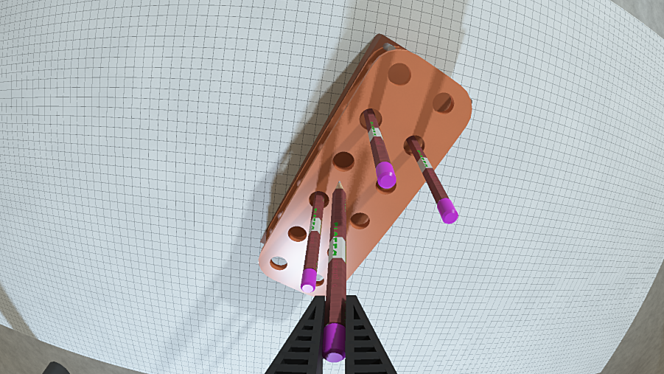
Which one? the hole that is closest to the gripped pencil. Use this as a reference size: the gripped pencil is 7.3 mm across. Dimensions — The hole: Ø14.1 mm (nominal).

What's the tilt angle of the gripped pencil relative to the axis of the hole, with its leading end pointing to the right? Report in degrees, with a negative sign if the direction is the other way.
0

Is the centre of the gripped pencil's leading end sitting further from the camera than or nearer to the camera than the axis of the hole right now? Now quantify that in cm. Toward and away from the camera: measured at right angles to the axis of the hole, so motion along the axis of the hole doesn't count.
Further, 0.08 cm

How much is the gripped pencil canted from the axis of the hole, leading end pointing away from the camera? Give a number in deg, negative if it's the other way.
0
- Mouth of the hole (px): (343,161)
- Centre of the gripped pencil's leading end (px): (339,181)
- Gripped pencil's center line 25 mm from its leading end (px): (338,203)
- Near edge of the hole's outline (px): (343,151)
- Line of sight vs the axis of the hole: 23 degrees
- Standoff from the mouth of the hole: 2.73 cm
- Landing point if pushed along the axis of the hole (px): (339,162)
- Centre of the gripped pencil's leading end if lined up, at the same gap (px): (343,180)
